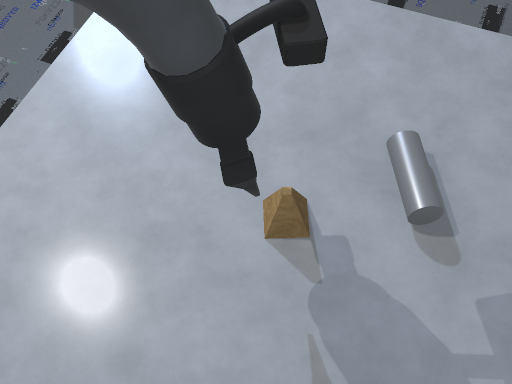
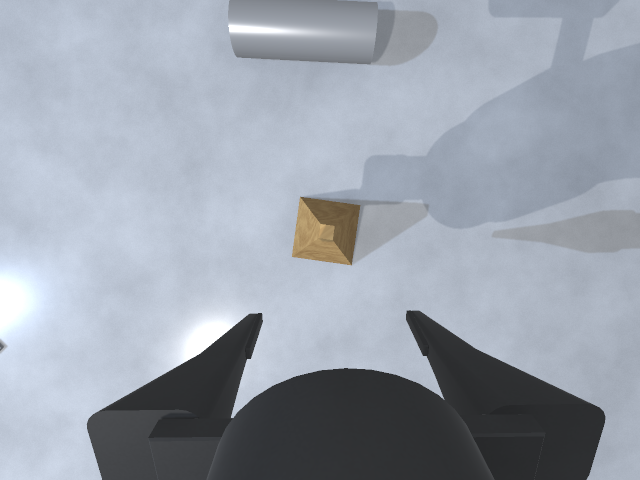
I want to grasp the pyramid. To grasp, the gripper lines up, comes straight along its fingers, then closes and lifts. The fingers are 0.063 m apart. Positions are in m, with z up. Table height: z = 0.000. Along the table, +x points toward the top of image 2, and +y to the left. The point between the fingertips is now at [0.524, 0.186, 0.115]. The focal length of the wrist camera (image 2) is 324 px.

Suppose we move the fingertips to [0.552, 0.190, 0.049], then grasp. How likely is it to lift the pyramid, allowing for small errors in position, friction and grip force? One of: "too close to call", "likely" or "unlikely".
unlikely

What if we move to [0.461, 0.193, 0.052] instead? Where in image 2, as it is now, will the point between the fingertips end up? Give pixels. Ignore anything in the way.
[319, 387]

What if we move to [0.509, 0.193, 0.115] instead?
[317, 350]
